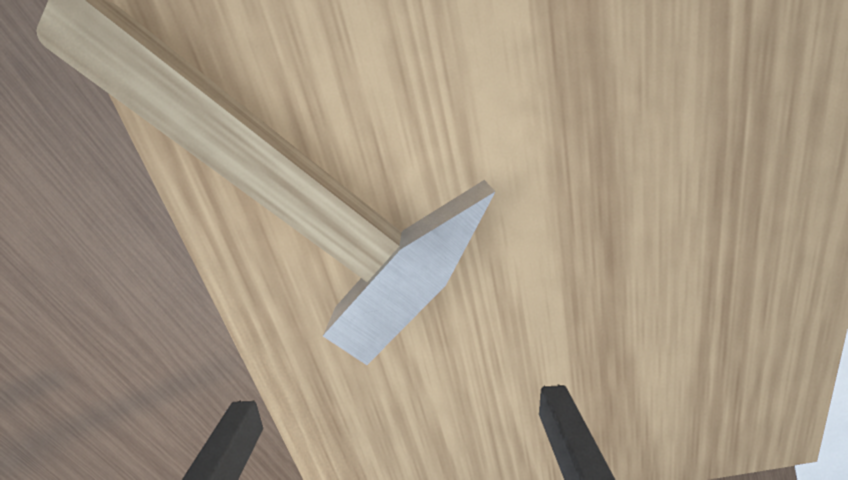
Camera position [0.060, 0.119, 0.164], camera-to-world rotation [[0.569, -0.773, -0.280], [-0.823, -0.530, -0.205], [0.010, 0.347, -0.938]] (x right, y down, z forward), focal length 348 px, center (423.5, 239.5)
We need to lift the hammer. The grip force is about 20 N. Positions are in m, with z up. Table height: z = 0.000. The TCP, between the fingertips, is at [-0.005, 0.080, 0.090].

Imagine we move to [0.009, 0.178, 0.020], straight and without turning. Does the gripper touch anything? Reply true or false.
false

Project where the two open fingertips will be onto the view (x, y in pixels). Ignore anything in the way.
[126, 139] and [318, 128]
